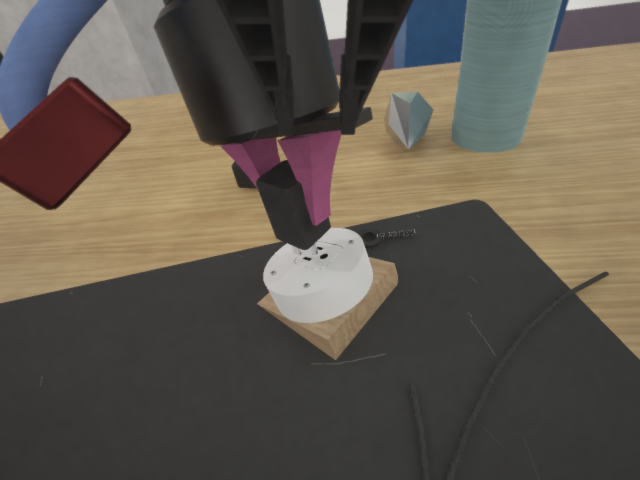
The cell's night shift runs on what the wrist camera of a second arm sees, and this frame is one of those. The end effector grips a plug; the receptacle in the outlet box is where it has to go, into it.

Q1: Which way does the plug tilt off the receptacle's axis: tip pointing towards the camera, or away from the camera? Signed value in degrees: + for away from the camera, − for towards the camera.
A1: 11
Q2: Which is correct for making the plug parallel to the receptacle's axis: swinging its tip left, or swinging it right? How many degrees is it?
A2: Right, 5°
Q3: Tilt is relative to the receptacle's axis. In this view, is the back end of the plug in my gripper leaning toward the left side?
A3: No
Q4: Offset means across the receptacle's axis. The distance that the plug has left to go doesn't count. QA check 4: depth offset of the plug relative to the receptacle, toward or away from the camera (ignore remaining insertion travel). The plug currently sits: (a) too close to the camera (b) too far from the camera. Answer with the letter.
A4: b
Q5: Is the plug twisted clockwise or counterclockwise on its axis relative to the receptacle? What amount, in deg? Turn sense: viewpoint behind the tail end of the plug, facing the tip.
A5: Counterclockwise, 1°
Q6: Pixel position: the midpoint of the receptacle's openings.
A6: [318, 254]
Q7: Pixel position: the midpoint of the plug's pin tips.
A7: [308, 250]
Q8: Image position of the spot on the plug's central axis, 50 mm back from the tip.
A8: [291, 191]
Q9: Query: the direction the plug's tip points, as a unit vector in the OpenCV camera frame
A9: [0.19, 0.74, 0.65]
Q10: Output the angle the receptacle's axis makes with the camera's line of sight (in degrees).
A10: 58°
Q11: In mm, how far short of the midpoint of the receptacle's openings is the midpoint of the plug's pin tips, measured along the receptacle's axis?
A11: 4 mm
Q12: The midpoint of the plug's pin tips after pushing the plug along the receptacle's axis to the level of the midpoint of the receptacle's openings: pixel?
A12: [310, 255]
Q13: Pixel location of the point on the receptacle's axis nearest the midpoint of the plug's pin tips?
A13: [316, 249]
